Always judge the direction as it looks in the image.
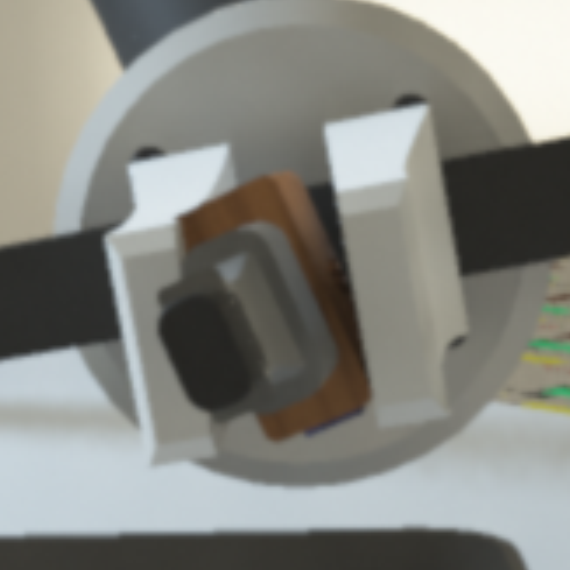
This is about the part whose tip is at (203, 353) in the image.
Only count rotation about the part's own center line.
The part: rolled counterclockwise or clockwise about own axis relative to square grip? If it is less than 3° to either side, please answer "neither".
Counterclockwise
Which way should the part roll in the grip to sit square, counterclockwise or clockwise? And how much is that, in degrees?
Clockwise, 14°
